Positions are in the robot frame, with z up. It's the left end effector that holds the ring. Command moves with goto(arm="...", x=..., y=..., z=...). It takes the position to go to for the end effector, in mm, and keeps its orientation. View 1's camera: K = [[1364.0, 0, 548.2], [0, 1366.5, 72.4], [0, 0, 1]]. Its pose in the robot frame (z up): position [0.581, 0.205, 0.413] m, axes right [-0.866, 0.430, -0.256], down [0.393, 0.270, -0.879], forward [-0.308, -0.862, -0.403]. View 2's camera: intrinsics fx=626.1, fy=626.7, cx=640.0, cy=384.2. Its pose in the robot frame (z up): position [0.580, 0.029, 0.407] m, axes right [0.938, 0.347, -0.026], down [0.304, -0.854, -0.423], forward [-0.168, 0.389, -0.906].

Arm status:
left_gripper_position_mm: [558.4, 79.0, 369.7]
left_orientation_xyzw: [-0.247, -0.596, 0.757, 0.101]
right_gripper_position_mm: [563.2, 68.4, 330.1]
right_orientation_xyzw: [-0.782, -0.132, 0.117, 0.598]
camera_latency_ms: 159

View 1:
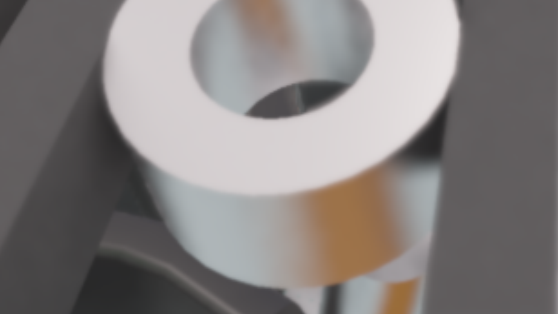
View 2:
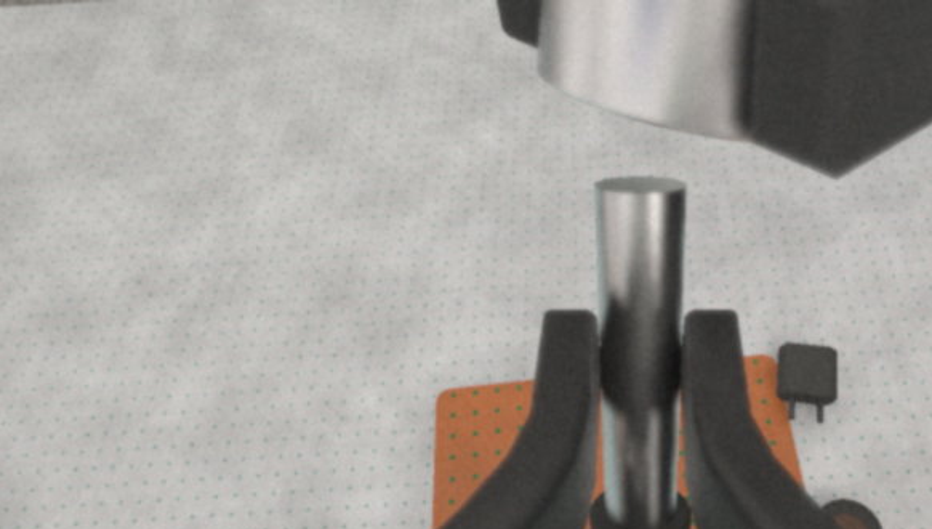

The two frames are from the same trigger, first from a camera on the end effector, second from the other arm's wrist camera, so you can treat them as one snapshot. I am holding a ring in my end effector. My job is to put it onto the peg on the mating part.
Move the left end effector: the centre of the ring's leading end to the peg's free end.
goto(arm="left", x=553.9, y=77.5, z=356.8)
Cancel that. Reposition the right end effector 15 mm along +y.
goto(arm="right", x=563.2, y=83.4, z=330.1)
